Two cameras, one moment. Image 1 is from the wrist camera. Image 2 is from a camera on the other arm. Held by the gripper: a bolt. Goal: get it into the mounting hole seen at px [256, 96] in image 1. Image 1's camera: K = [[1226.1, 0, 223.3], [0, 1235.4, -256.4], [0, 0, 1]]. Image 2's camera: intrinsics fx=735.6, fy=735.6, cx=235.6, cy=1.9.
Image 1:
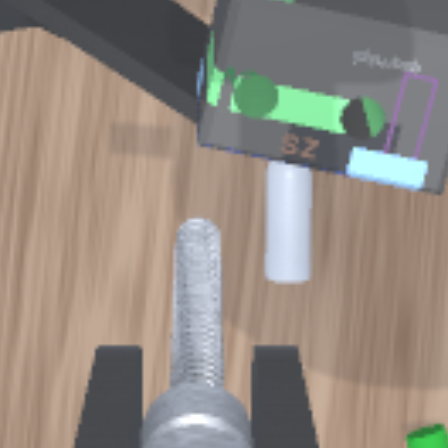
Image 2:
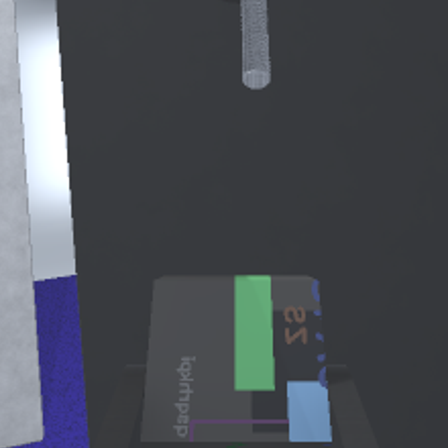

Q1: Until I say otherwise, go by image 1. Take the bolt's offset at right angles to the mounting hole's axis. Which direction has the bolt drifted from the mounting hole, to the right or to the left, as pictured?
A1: It has drifted to the left.
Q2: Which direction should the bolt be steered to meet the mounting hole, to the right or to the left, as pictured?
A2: It should be steered to the right.
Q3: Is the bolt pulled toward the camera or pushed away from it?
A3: pulled
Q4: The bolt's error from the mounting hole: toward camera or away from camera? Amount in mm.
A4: Toward camera, 0.8 mm.
